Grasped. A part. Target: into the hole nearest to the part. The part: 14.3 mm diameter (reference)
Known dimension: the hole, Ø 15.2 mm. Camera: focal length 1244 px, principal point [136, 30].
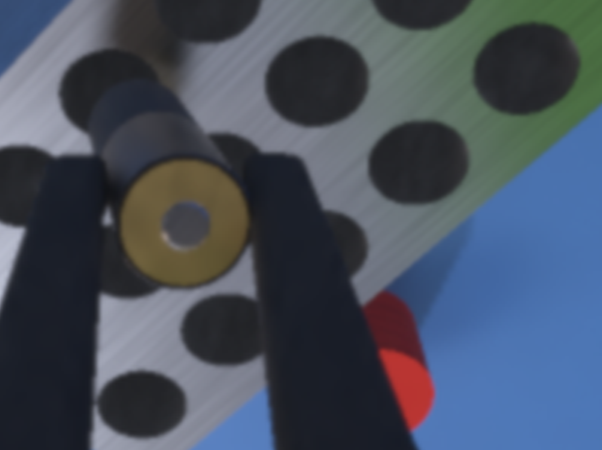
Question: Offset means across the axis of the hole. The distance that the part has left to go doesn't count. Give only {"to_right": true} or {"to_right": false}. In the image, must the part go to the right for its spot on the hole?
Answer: {"to_right": false}
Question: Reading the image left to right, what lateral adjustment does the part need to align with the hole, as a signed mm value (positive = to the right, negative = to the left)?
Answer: -4.2 mm
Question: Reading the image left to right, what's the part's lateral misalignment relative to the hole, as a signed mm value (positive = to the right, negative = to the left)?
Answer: +4.2 mm
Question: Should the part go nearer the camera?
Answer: Yes
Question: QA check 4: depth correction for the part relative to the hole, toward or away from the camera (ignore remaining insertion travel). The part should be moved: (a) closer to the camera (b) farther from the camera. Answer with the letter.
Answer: a
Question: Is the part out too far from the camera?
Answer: Yes
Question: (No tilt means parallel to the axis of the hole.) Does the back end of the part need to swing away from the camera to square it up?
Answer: Yes
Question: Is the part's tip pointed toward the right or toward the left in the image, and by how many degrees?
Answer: Toward the left, 5°
